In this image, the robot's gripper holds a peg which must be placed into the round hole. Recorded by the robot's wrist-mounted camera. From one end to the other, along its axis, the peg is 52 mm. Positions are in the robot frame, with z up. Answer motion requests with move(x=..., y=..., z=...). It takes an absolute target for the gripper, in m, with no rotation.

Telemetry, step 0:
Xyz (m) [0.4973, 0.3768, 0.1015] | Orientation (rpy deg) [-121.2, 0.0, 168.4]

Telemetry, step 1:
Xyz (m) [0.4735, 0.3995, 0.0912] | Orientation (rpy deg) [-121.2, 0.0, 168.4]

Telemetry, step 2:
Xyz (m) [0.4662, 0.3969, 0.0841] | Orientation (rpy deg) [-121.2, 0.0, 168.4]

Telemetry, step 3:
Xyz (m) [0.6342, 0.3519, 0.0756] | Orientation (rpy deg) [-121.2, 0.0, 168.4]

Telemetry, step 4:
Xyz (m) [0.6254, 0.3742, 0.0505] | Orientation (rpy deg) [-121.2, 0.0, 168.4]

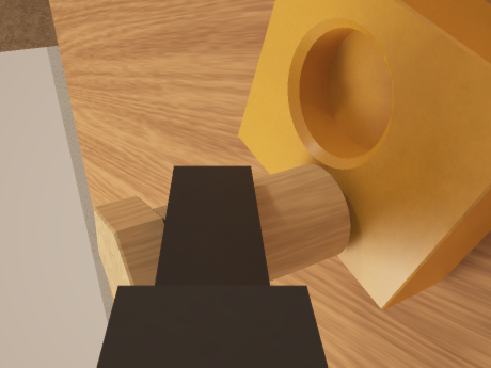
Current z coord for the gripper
0.0505 m
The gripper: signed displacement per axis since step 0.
[0.1281, -0.0026, -0.0510]
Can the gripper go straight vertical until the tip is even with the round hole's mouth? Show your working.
Now at [0.6254, 0.3742, 0.0505]
Move by [0.0000, 0.0000, -0.0022]
x: 0.6254 + 0.0000 = 0.6254
y: 0.3742 + 0.0000 = 0.3742
z: 0.0505 - 0.0022 = 0.0483
Answer: move(x=0.6254, y=0.3742, z=0.0483)
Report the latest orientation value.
[-121.2, 0.0, 168.4]
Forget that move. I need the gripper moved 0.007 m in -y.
move(x=0.6254, y=0.3672, z=0.0505)
